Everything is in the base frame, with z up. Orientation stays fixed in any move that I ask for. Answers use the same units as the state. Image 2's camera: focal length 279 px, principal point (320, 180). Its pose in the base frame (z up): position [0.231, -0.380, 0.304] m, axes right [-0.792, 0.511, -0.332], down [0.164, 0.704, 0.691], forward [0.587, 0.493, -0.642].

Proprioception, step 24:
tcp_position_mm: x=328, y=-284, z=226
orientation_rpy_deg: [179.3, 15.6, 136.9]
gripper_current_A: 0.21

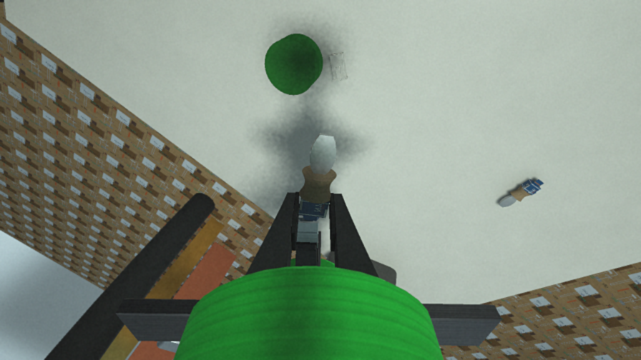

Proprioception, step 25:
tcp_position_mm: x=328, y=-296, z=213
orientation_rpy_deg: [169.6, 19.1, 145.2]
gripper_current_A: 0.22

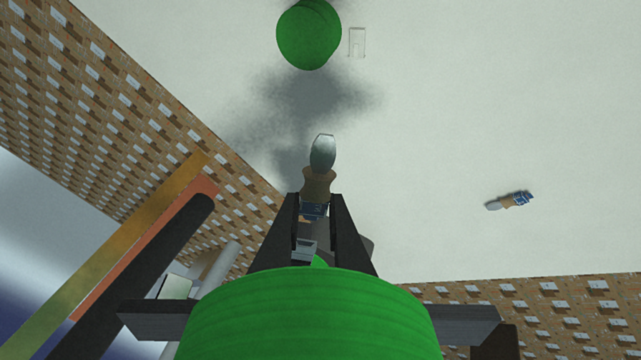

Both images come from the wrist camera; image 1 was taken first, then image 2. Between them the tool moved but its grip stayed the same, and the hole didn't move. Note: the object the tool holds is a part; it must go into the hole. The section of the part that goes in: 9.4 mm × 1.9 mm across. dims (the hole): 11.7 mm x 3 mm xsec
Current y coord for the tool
-296

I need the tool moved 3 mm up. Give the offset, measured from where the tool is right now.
x=0, y=0, z=3

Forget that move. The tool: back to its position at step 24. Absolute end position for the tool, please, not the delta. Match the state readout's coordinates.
x=328, y=-284, z=226
